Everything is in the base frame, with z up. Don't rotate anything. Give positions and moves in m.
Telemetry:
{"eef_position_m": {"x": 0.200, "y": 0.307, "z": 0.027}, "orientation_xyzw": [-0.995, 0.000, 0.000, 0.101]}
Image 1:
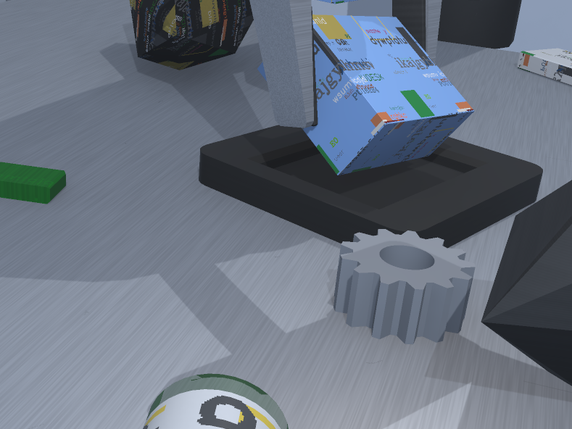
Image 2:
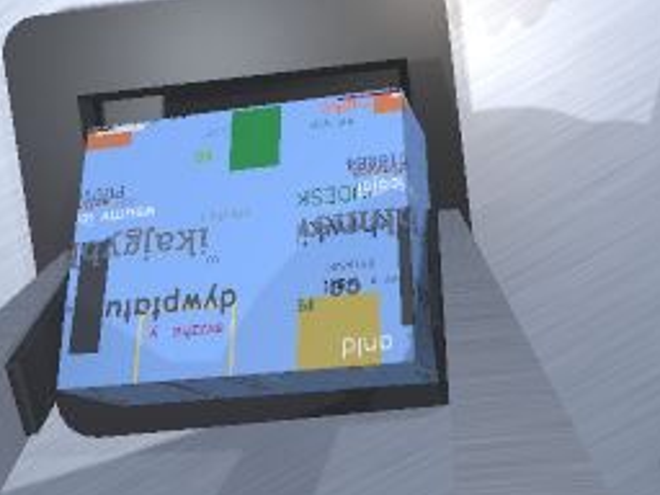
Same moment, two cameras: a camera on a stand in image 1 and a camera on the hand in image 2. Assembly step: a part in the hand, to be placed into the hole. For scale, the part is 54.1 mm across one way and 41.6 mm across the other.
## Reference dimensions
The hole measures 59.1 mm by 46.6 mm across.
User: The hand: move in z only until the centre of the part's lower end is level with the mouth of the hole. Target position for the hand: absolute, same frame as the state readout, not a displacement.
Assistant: {"x": 0.200, "y": 0.307, "z": 0.013}
